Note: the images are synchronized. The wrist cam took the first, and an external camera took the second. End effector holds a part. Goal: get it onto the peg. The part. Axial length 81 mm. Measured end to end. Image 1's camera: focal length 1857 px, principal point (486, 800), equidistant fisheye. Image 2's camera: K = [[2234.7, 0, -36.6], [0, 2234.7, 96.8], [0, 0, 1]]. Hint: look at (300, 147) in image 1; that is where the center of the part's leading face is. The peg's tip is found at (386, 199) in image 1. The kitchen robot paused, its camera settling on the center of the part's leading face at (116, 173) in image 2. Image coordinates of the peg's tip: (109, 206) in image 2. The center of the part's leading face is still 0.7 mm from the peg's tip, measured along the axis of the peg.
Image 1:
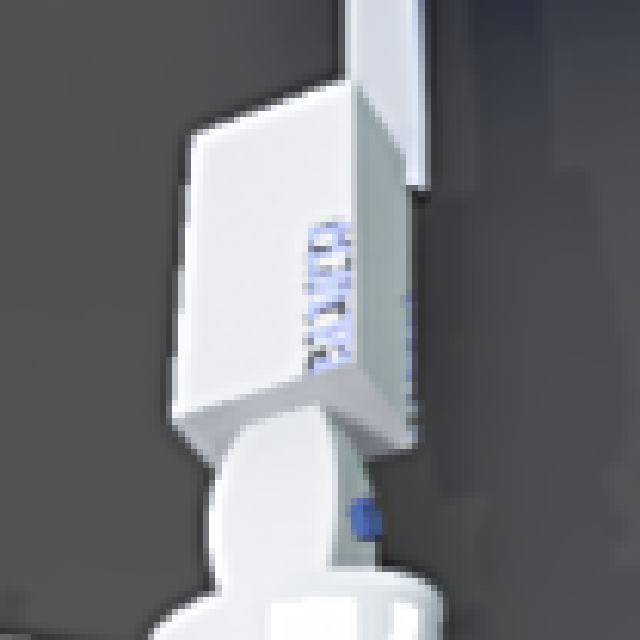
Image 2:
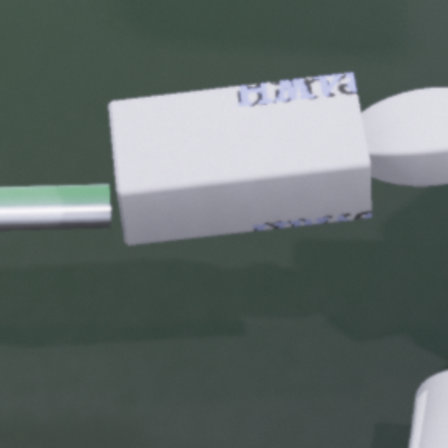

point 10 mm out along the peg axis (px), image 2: (209, 203)
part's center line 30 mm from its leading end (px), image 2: (429, 137)
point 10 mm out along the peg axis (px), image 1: (388, 317)
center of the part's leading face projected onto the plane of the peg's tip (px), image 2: (109, 173)

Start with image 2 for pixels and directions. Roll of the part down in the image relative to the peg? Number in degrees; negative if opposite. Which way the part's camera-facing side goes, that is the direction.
+19.3

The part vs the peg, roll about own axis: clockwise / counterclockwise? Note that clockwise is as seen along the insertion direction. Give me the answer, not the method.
counterclockwise
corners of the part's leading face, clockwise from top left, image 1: (189, 134), (354, 74), (410, 162), (251, 216)

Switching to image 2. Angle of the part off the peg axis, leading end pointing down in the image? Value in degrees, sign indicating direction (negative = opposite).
+5.1

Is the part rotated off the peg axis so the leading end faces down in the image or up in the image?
down
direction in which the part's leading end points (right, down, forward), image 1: [-0.05, -0.90, 0.44]

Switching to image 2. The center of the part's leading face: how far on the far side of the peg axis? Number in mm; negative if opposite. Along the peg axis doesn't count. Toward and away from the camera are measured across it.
-7.9

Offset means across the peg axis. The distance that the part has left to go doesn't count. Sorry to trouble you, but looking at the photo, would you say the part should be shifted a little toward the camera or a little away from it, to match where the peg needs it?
away
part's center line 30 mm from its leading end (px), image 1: (293, 523)

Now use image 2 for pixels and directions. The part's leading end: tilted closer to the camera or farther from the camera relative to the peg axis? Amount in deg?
farther, 2.6°
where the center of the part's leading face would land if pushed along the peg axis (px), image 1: (300, 140)

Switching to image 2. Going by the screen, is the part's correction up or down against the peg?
The correction is down on the screen.

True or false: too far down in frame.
False
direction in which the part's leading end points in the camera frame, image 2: [-0.99, 0.12, 0.09]

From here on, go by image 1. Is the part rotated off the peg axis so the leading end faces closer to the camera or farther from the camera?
farther

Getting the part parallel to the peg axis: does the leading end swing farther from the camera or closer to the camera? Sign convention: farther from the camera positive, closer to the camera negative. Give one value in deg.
-5.7
